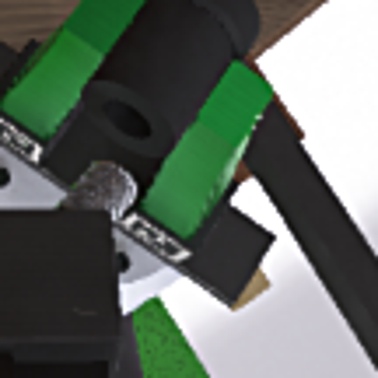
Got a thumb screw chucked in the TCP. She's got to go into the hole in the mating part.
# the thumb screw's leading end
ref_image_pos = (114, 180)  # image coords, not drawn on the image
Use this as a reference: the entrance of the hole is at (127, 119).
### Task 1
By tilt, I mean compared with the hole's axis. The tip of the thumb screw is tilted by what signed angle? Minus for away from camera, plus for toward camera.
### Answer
-9°

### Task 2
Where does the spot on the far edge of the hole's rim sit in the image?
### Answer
(120, 130)

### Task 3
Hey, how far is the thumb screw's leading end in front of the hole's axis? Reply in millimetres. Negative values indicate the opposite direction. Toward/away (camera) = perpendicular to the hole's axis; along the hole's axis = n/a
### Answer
1

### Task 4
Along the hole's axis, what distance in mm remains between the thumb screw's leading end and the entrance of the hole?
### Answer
10 mm

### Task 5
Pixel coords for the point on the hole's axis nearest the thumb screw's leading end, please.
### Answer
(92, 168)

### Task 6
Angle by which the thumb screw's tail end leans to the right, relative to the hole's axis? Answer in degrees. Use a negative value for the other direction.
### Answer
-5

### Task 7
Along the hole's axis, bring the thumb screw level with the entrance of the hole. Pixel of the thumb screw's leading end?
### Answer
(149, 131)

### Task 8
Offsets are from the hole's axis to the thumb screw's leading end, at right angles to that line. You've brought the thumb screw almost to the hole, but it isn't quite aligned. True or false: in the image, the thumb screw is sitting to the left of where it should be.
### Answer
False

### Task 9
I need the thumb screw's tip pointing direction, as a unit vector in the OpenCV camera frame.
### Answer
[0.61, -0.56, 0.56]
